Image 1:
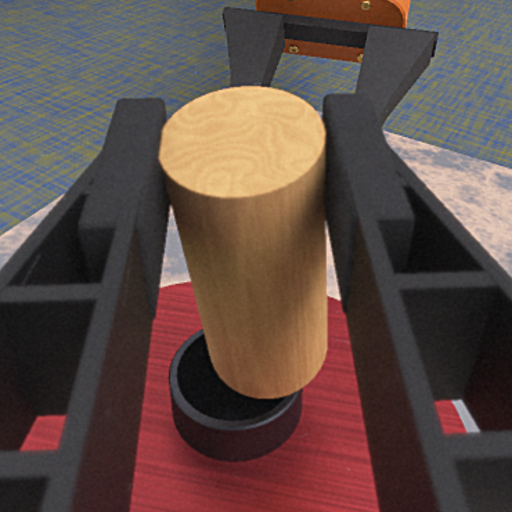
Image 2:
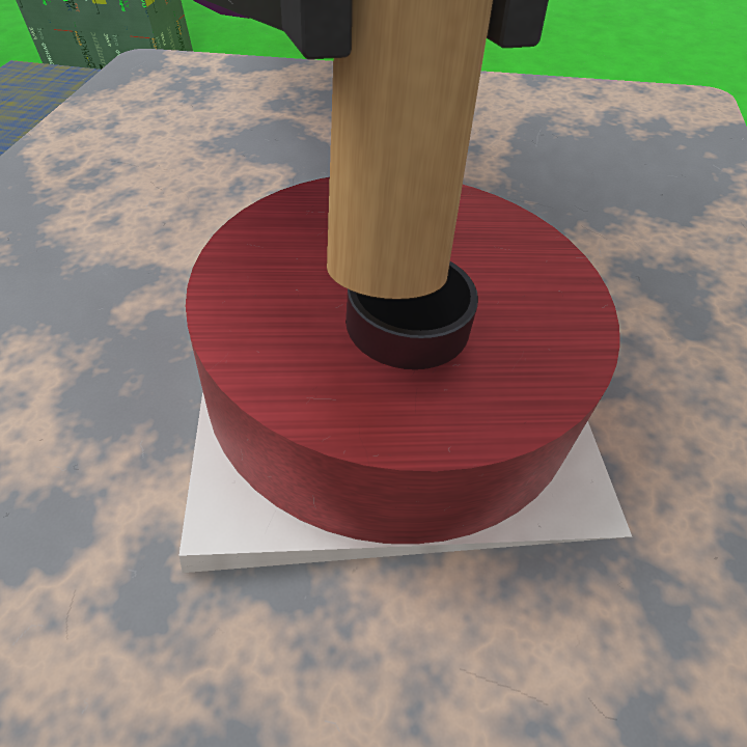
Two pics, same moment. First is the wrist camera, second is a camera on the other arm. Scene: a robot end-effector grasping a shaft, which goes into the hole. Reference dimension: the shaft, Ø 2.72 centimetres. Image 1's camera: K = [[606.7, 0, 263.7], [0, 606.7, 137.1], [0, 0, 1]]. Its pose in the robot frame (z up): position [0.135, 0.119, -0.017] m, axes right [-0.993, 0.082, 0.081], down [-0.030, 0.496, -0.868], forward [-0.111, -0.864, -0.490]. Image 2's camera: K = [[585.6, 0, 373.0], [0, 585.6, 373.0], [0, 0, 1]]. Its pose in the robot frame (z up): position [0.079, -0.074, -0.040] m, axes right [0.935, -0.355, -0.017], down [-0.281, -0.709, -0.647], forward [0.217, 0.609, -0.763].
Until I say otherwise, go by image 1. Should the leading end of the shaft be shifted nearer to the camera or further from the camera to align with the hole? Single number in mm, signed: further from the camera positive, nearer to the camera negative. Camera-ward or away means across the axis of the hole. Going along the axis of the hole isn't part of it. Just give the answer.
-0.6

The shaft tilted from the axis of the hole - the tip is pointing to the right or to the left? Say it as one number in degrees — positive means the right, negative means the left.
4

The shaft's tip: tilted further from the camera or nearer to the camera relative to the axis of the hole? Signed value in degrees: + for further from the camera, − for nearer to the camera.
13
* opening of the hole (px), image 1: (236, 368)
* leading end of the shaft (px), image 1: (268, 340)
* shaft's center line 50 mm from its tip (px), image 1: (248, 189)
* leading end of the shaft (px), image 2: (387, 269)
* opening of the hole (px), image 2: (413, 289)
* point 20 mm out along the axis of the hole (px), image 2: (424, 218)
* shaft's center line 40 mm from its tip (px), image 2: (406, 72)
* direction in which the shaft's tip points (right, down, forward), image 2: [-0.07, 0.81, 0.59]
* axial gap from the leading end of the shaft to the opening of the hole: 8.1 mm
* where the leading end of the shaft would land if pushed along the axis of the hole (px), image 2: (384, 296)
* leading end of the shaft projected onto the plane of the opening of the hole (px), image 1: (268, 365)

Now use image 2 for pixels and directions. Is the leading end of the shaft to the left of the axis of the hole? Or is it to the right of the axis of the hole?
left
